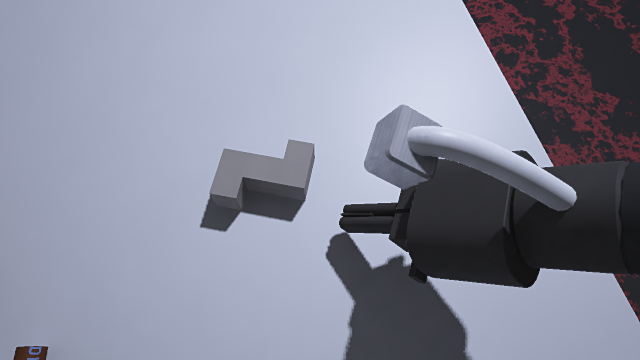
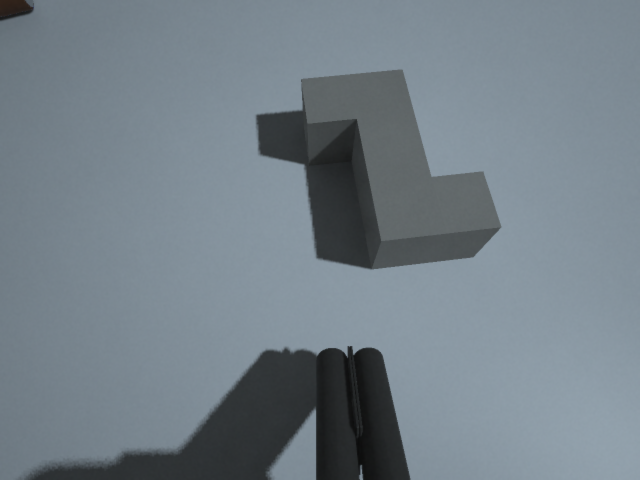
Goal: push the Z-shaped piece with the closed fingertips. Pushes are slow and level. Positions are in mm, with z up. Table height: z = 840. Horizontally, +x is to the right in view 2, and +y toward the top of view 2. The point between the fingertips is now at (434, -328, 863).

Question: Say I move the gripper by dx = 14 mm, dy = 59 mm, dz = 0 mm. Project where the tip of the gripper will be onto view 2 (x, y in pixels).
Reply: (381, 207)

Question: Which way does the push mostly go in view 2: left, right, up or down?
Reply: up

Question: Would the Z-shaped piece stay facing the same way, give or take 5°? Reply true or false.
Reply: true

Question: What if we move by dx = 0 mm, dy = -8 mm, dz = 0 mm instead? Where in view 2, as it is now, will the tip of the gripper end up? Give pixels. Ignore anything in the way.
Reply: (349, 391)

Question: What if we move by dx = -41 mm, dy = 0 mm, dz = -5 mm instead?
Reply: (227, 368)

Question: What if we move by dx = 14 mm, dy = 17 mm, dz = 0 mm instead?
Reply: (389, 317)

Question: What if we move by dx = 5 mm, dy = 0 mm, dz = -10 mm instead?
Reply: (360, 370)

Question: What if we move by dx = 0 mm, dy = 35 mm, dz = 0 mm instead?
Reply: (346, 267)

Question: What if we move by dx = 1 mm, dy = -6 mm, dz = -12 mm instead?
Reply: (351, 389)

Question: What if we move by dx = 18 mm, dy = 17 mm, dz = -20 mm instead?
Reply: (391, 328)
